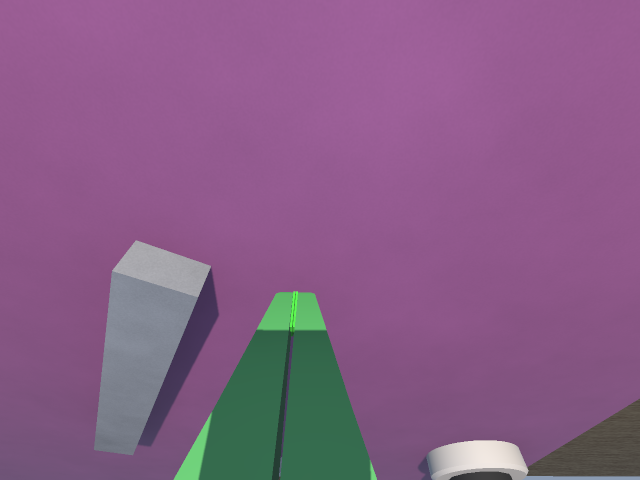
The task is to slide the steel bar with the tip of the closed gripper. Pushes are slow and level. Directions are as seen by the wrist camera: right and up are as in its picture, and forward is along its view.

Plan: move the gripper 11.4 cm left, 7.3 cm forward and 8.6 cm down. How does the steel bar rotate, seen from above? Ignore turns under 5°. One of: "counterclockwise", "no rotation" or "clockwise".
no rotation

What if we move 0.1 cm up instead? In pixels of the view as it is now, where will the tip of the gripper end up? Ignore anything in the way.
(296, 293)
